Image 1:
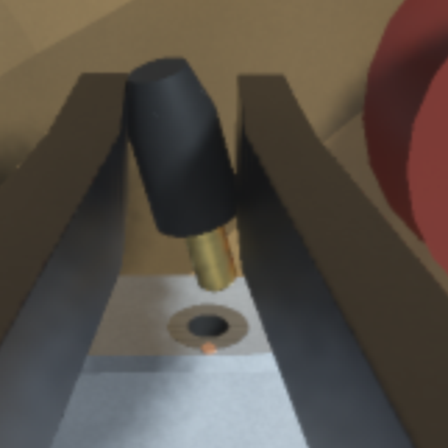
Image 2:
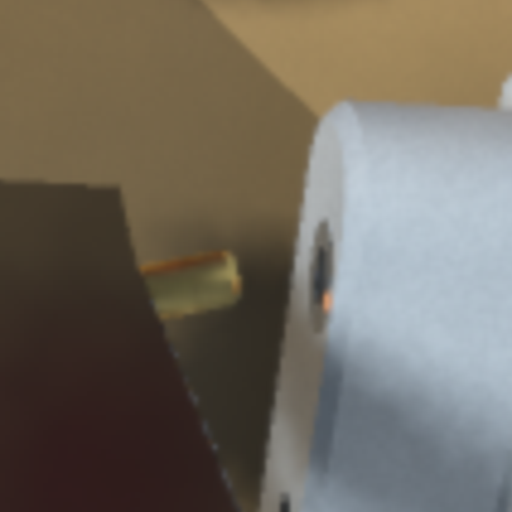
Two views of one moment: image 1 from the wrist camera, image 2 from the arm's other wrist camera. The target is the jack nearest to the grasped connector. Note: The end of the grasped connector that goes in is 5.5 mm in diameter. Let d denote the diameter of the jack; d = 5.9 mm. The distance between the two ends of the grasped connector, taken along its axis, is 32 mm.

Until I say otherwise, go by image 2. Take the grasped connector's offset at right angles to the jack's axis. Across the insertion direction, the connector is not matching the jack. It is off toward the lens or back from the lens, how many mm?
Toward the lens, 3.8 mm.
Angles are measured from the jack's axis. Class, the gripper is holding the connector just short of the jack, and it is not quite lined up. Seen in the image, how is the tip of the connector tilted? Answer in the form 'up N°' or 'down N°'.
up 14.2°
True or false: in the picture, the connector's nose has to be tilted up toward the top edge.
False
